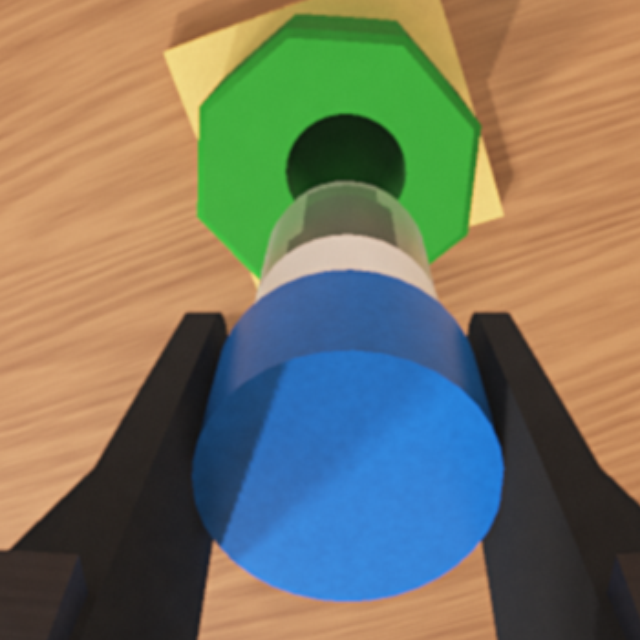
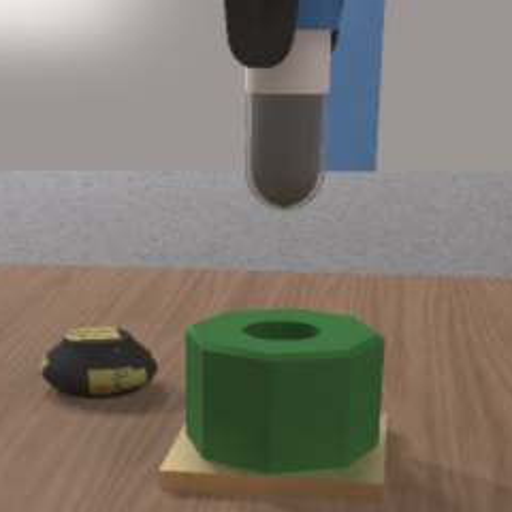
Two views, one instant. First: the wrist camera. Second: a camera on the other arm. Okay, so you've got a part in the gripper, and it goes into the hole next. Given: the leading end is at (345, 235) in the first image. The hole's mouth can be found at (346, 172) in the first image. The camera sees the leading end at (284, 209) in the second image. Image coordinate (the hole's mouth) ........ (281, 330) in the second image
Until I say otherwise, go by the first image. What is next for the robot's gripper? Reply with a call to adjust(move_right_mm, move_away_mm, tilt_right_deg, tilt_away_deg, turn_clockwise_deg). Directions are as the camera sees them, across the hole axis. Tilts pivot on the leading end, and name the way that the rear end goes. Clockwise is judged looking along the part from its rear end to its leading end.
adjust(0.0, -0.3, 0, 0, 0)
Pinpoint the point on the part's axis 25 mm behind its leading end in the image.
(346, 320)
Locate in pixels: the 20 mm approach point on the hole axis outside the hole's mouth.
(345, 211)
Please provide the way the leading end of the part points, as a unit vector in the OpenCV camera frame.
[0.00, -0.44, 0.90]
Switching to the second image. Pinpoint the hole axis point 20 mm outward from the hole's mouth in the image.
(284, 246)
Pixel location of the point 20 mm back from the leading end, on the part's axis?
(286, 119)
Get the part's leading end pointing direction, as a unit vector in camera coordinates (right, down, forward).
[0.00, 0.94, 0.35]
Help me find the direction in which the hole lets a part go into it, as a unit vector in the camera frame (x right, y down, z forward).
[0.00, 0.94, 0.34]
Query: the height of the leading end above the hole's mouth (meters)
0.0285
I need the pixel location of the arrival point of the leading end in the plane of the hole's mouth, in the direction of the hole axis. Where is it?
(280, 330)
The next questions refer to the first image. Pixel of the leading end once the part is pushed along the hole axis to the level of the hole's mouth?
(346, 174)
